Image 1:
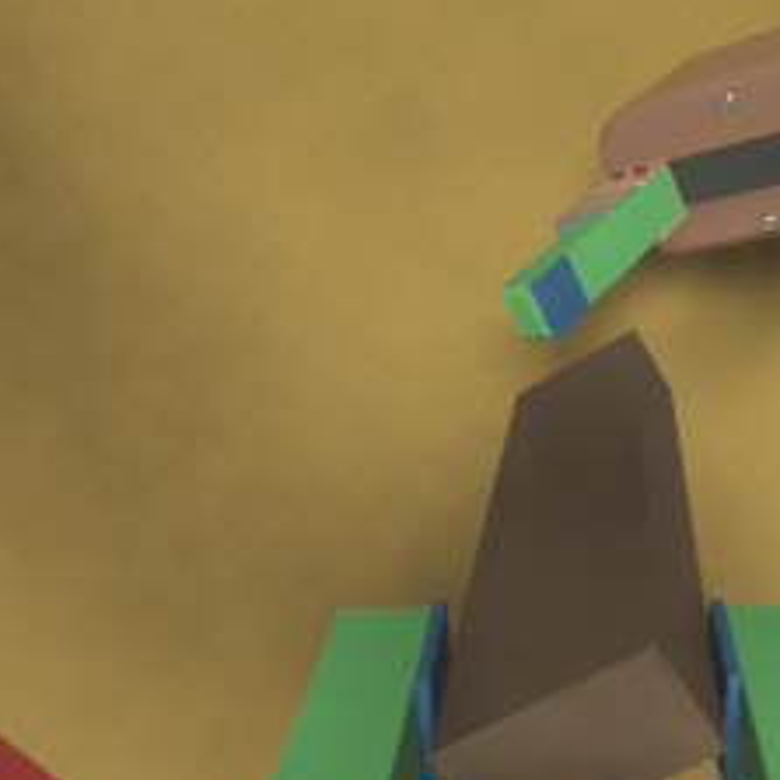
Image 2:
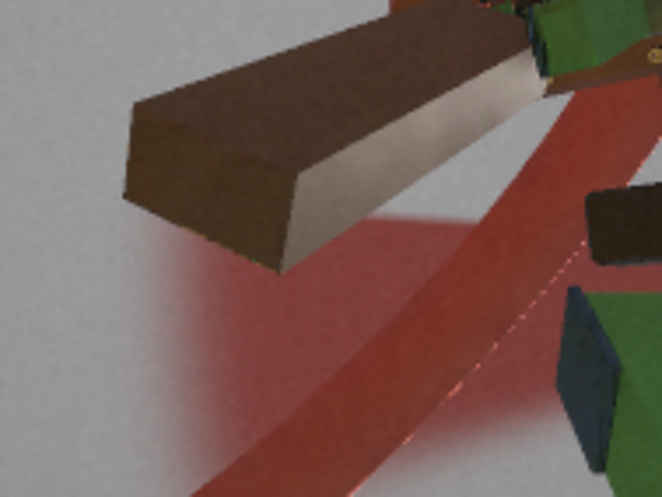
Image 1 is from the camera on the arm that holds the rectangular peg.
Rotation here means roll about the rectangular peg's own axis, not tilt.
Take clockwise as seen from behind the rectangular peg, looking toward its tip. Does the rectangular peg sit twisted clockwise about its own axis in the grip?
No

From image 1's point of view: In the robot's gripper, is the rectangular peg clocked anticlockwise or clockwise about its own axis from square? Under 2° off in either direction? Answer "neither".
Anticlockwise
